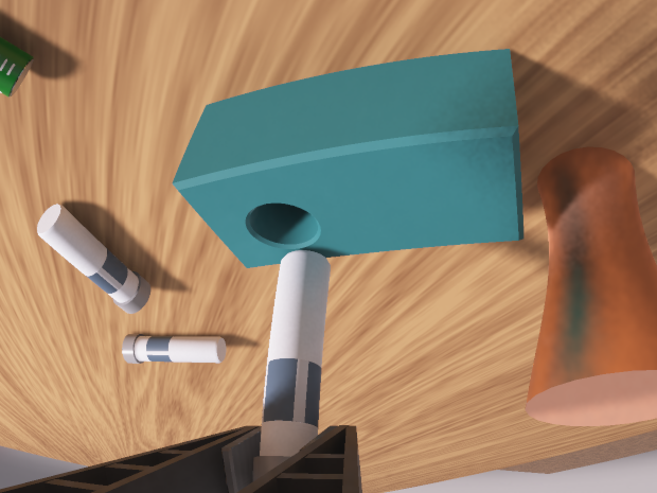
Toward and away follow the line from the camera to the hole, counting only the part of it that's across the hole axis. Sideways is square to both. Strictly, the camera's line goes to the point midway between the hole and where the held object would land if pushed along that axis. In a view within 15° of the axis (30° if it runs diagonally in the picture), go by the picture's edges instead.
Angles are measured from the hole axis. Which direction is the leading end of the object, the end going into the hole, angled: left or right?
left
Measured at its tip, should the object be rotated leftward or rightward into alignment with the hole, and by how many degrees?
Rightward, 2°
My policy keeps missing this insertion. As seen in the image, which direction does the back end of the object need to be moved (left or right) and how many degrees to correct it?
Left, 2 degrees
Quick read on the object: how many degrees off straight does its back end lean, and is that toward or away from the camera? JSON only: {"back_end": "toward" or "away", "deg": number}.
{"back_end": "away", "deg": 2}
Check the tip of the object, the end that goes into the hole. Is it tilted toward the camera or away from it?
Toward the camera
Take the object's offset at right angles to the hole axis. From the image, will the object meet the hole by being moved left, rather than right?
Yes
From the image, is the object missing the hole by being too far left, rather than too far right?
No
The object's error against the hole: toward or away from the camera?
Away
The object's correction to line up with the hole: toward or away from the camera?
Toward
